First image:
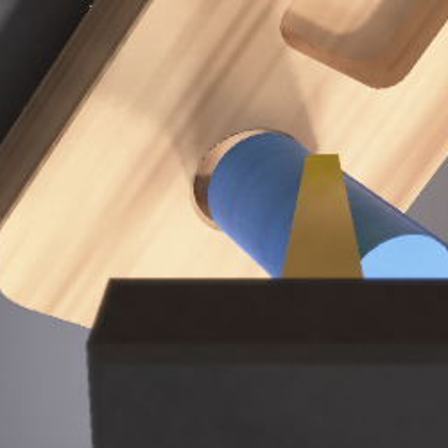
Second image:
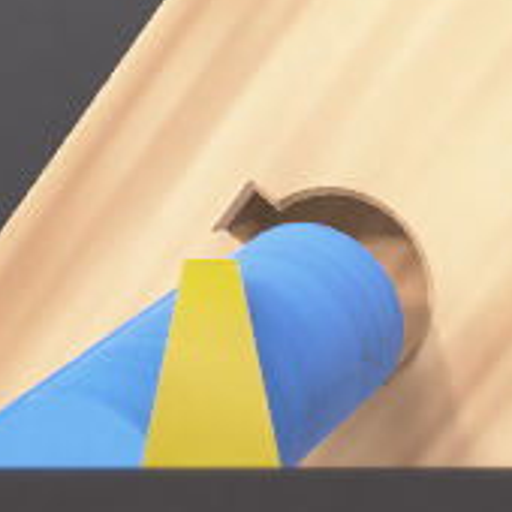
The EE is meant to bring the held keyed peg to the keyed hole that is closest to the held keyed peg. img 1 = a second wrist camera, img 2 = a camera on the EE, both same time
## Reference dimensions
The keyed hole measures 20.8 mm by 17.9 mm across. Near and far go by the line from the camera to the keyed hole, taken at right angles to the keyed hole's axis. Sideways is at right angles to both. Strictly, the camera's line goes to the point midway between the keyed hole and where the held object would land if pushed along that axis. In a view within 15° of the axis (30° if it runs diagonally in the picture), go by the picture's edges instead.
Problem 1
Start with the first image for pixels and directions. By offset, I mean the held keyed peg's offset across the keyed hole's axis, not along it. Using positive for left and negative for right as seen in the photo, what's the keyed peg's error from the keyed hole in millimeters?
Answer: -1.0 mm
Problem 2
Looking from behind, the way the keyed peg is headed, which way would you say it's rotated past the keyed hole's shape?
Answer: Counterclockwise.
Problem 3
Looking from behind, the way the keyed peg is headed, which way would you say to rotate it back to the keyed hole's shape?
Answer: Clockwise.
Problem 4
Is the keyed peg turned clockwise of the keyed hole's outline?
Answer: No.
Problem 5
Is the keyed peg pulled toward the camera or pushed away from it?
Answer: pulled
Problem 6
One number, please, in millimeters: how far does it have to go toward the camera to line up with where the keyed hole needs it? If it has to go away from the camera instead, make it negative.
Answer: -1.2 mm
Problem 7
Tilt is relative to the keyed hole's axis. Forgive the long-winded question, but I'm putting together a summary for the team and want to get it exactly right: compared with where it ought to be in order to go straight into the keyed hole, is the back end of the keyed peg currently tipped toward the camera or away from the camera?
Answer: Toward
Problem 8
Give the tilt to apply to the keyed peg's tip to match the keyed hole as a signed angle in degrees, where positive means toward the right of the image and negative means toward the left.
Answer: +11°
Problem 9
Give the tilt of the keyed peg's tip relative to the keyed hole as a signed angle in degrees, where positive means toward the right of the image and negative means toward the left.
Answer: -11°
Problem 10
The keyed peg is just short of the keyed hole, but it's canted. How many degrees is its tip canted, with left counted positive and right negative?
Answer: +11°
